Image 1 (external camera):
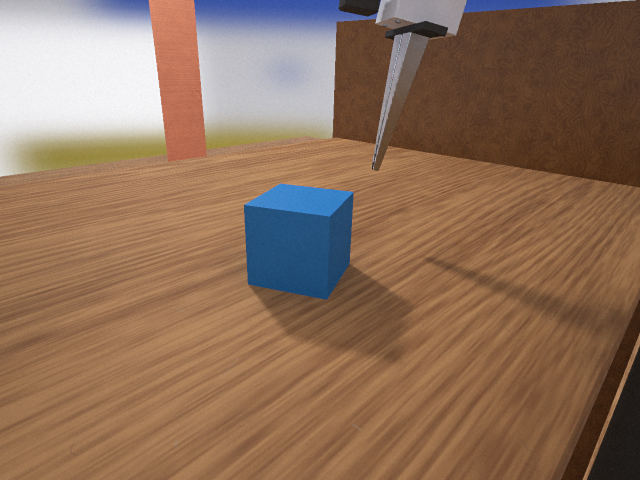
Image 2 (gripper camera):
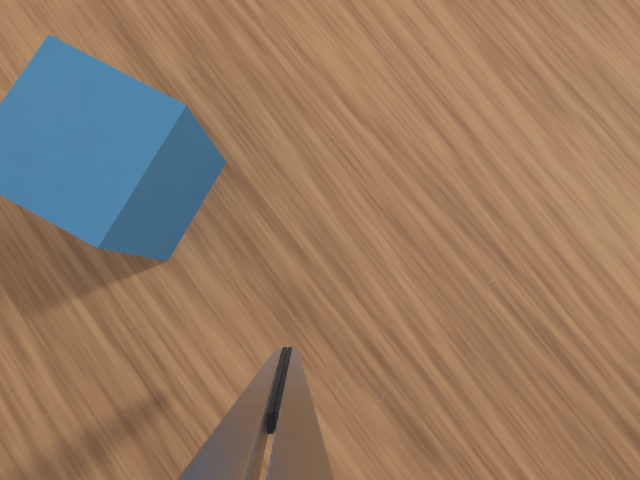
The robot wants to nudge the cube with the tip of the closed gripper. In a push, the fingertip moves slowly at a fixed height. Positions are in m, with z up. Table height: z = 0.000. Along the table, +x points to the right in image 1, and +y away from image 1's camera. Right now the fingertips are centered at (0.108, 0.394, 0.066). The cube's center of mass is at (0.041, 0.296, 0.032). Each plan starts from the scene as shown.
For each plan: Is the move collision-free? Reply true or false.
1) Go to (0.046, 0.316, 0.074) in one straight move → true
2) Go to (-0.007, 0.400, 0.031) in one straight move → true
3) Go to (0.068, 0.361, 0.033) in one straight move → true
